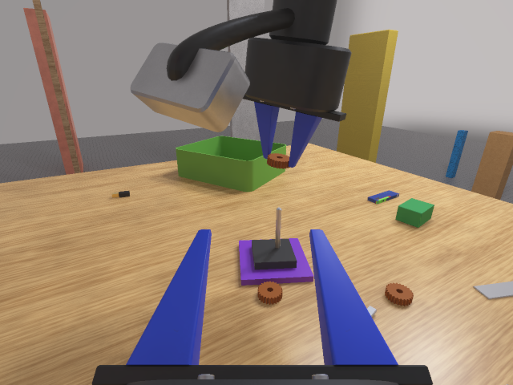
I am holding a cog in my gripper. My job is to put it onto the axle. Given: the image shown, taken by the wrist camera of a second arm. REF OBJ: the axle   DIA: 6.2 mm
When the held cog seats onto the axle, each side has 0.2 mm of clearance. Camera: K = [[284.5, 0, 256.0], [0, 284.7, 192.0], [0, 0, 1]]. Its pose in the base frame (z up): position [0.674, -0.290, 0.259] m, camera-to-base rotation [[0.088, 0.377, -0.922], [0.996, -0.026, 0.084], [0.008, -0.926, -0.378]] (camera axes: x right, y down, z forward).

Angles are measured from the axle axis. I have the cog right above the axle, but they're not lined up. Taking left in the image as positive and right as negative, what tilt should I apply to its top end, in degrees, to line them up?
6.5°
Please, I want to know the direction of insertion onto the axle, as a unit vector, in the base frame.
[0.00, 0.00, -1.00]
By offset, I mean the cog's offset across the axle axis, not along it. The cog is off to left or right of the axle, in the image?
Left
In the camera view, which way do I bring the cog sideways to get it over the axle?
To the right
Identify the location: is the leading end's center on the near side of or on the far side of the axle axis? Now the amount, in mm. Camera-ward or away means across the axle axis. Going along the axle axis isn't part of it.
Can't tell exactly from this view: probably between 11.0 mm to the near side and 1.0 mm to the far side. A closer look or another angle would help.
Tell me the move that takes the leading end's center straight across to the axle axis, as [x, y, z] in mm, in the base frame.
[-3.3, 3.0, 0.0]
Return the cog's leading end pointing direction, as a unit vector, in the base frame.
[-0.09, -0.10, -0.99]
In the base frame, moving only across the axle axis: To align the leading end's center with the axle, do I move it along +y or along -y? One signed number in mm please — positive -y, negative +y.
-3.0
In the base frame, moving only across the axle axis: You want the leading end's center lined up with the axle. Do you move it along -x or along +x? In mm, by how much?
Can't tell exactly from this view: probably between 13.0 mm -x and 2.0 mm -x. A closer look or another angle would help.
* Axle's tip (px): (279,208)
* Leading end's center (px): (278,164)
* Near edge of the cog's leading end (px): (278,168)
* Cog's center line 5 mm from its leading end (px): (279,160)
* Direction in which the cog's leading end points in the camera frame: [-0.11, 0.89, 0.45]
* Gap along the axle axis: 54.5 mm
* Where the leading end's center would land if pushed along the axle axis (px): (276,209)
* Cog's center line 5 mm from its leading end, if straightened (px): (278,159)
